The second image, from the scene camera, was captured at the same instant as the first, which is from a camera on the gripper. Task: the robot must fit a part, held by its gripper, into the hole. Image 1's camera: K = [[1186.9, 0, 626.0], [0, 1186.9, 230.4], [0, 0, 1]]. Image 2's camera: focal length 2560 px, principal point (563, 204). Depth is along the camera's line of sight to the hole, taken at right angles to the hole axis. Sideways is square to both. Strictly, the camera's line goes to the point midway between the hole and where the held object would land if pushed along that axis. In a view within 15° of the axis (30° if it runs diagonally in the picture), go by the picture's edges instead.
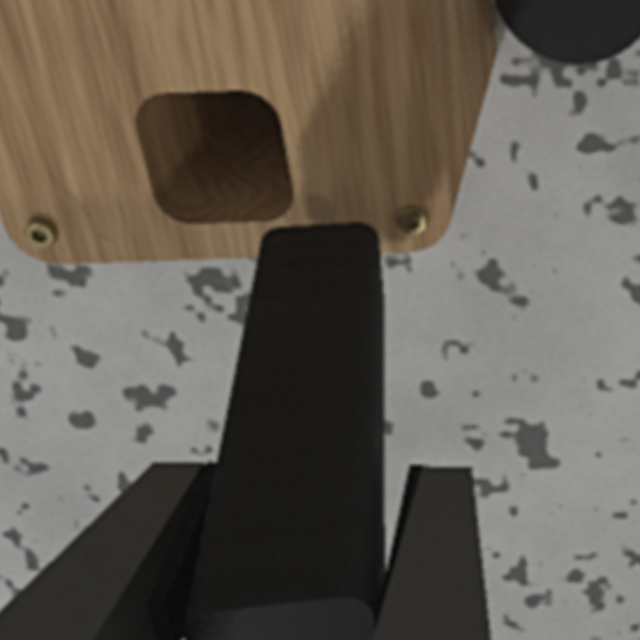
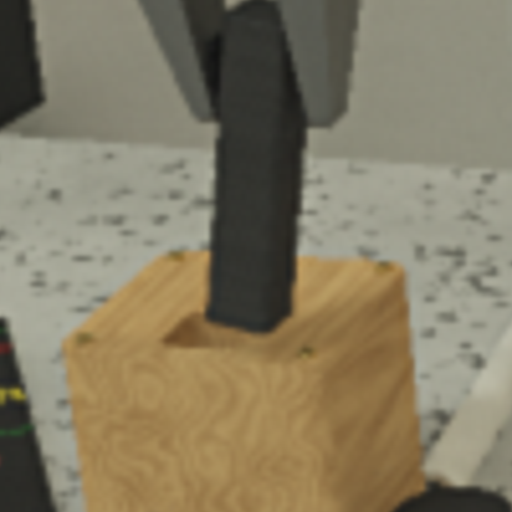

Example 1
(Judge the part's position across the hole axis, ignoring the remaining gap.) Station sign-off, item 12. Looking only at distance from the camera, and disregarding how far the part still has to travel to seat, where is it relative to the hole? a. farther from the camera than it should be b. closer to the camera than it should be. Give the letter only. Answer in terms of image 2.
b
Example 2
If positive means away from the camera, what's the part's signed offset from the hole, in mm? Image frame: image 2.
-19 mm
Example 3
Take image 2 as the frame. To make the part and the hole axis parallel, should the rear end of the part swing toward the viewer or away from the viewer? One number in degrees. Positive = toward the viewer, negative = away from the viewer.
-4
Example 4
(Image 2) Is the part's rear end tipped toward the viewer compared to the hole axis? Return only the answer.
Yes
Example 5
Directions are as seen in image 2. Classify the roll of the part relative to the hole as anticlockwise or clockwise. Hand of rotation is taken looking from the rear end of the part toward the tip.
Clockwise
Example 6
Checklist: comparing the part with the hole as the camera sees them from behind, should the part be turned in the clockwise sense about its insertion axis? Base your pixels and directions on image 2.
No
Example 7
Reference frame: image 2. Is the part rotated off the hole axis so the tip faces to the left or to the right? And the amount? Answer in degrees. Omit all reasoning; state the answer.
9° left
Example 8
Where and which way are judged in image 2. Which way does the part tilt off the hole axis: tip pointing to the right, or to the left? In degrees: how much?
9° left
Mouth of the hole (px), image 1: (215, 159)
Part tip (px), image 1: (324, 274)
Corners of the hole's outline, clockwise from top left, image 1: (127, 94), (274, 88), (299, 220), (160, 225)
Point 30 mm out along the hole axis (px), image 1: (139, 263)
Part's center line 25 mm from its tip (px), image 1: (314, 374)
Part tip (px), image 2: (249, 316)
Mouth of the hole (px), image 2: (214, 330)
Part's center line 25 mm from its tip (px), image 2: (256, 211)
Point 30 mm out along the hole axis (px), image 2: (199, 206)
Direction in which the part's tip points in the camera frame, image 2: [-0.11, 0.91, 0.39]
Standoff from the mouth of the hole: 10 mm
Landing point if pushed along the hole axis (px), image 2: (254, 358)
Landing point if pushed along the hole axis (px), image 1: (339, 239)
